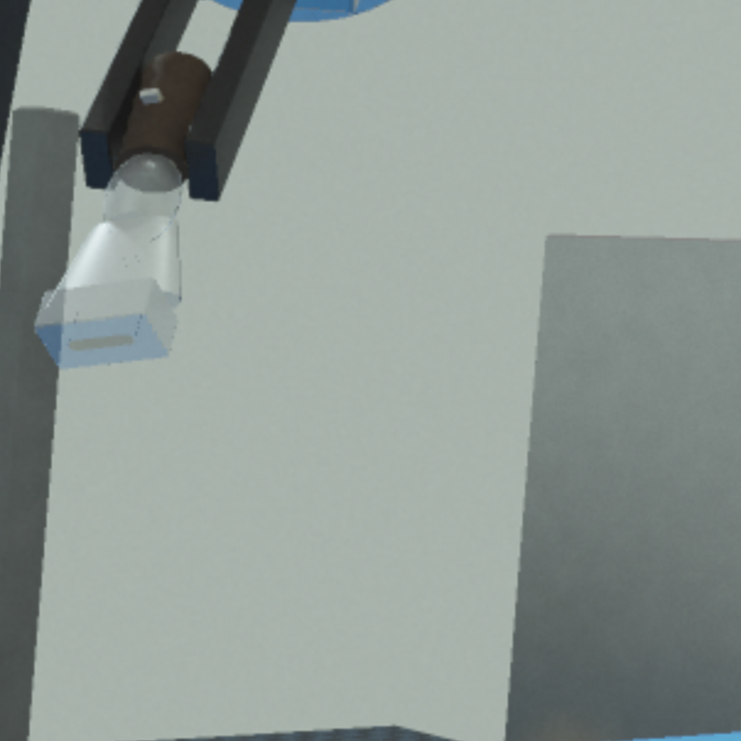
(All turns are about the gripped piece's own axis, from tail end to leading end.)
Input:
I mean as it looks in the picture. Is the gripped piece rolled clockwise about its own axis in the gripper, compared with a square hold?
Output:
no
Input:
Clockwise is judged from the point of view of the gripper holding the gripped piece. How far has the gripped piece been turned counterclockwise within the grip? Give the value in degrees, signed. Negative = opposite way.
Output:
-16.2
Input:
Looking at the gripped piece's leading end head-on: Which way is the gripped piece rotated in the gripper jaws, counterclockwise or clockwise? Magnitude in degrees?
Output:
counterclockwise, 16.2 degrees
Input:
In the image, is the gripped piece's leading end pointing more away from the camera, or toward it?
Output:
toward
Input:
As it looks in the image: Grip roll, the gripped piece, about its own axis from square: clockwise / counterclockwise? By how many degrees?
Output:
counterclockwise, 16.2 degrees
